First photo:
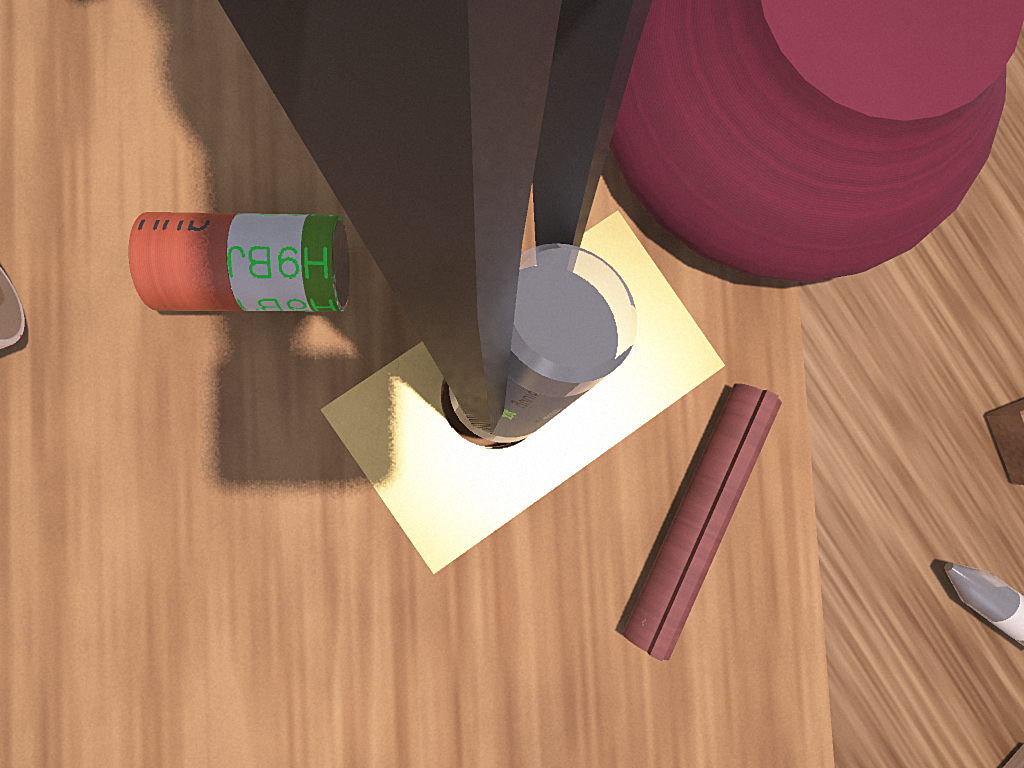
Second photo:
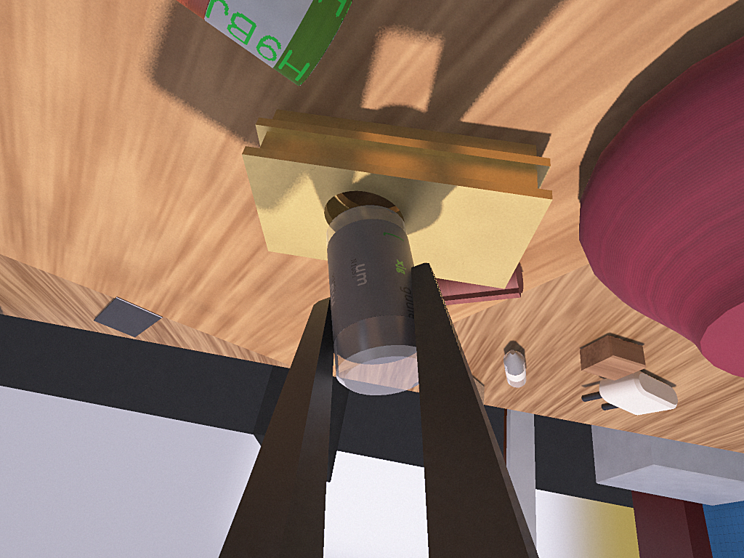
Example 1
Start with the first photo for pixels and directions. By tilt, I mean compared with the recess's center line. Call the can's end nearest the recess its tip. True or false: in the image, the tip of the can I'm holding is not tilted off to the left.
False
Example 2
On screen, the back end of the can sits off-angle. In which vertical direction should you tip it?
Down
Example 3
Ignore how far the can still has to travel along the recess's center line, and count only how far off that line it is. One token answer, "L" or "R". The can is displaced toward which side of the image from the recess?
R
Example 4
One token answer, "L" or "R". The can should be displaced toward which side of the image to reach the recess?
L
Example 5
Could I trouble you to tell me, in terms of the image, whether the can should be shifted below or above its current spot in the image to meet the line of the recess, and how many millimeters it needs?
Below, 0.7 mm
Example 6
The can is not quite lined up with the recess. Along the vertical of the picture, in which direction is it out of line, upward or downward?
Upward
